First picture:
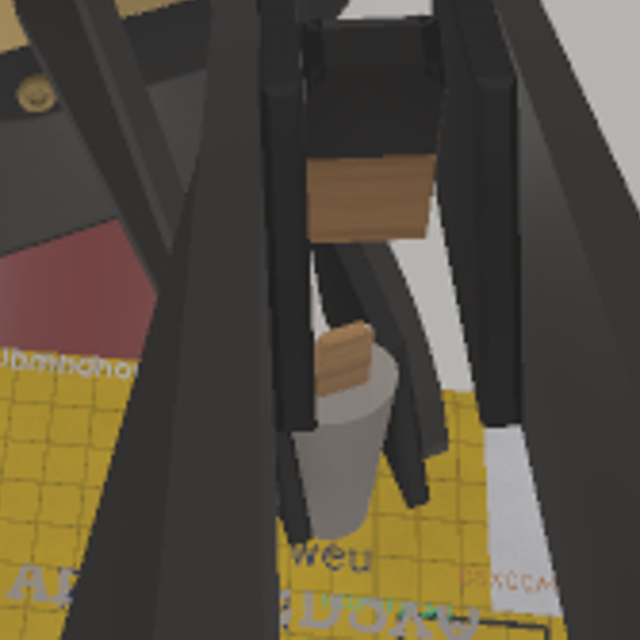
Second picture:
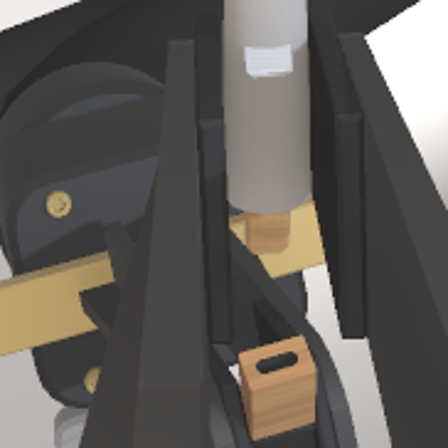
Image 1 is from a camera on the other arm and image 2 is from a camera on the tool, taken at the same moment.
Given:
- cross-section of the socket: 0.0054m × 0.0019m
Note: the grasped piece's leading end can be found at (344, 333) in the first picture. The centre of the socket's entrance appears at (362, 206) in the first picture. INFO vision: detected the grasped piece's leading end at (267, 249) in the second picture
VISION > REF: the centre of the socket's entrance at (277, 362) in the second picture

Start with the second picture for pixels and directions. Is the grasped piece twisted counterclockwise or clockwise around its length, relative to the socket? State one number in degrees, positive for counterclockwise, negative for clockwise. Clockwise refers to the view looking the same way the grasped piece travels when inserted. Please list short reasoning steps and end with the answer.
Across its tip, its midline runs from (251, 250) to (283, 249)
Matched to the socket, that would run from (252, 254) to (282, 245)
So it's rolled about 15° clockwise
Answer: -15

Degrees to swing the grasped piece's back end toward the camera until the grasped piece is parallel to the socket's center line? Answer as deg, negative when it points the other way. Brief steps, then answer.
If it were straight, the grasped piece would be seen about 34° from end-on
It's seen about 34° from end-on
Its back end leans 34 - 34 = 0°
Answer: 0

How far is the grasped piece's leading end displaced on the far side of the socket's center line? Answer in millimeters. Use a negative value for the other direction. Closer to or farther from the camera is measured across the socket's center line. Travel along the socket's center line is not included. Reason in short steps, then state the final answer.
Tip at (267, 249), socket at (277, 362)
Gap along the axis ≈ 23.3 mm
Pushed straight in, it lands at (268, 359)
Its miss has a component of 2.3 px away from the camera
Scale that way ≈ 7.52 px/mm
Offset = 2.3 / 7.52 = 0.3 mm
Answer: +0.3

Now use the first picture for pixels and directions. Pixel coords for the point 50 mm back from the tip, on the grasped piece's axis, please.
(334, 511)

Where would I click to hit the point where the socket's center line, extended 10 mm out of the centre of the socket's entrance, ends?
(359, 260)

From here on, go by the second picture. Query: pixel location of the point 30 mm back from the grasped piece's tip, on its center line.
(265, 69)

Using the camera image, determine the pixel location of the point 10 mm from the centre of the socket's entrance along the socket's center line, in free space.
(277, 317)

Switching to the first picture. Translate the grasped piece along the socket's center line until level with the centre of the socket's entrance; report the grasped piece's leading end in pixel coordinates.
(350, 215)
